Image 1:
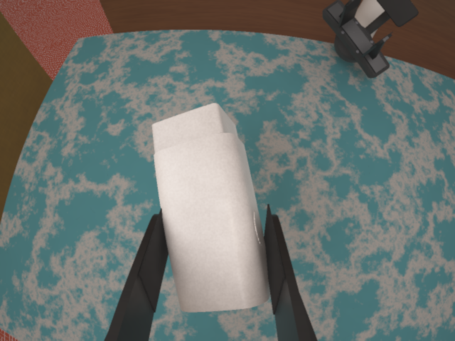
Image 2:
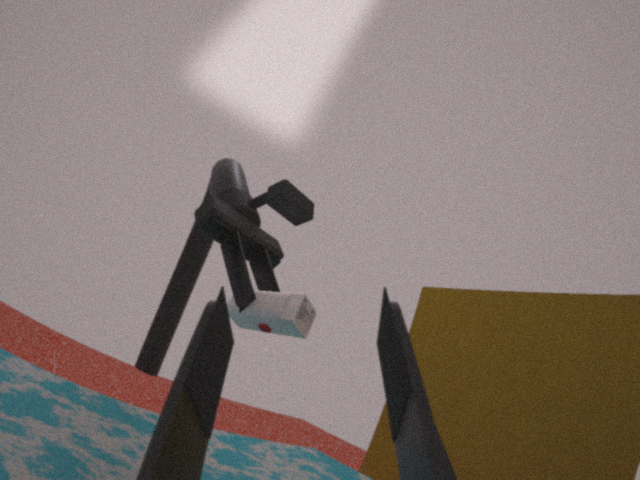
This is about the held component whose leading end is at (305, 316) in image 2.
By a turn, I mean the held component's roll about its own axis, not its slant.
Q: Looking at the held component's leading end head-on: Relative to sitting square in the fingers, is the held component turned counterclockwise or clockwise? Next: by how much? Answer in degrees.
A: 17° clockwise
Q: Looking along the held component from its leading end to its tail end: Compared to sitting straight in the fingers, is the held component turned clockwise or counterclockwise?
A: Clockwise
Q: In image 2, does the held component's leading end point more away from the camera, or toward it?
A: Toward
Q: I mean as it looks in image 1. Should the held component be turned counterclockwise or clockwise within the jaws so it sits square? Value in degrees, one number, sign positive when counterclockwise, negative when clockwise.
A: -17
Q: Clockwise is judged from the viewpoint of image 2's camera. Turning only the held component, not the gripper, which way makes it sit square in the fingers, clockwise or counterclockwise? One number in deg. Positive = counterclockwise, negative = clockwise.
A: +17
